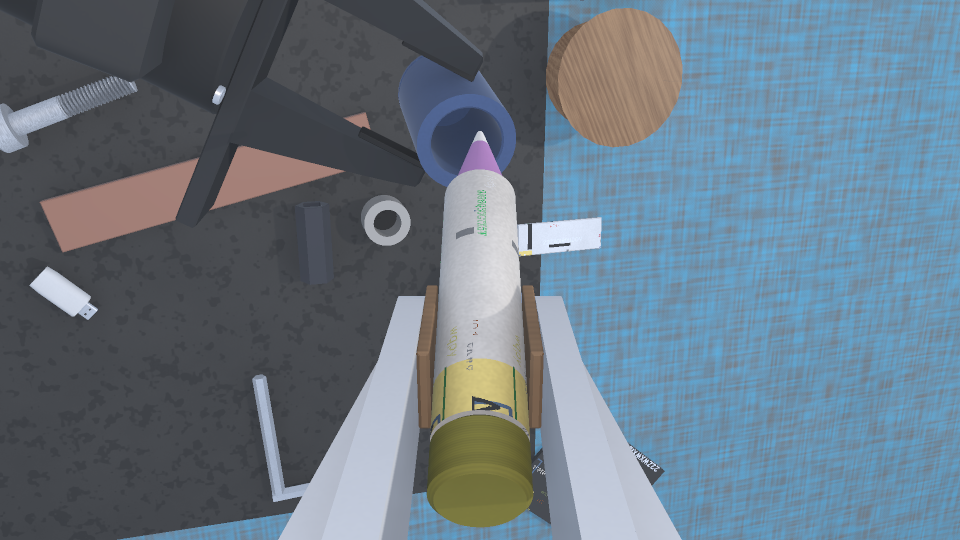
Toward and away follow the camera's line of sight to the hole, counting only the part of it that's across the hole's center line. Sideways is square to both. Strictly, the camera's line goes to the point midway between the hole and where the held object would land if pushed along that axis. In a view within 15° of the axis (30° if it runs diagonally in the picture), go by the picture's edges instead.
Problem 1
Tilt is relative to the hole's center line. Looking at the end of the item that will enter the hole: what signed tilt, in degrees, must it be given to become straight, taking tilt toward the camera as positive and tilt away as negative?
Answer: -2.9°

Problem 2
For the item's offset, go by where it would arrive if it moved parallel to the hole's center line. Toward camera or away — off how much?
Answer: 10 mm toward the camera.

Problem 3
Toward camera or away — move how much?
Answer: 10 mm away from the camera.

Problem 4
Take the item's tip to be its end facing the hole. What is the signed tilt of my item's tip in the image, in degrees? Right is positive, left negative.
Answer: 14.3°

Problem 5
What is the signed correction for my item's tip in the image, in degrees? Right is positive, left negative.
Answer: -14.3°

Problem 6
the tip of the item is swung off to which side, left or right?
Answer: right
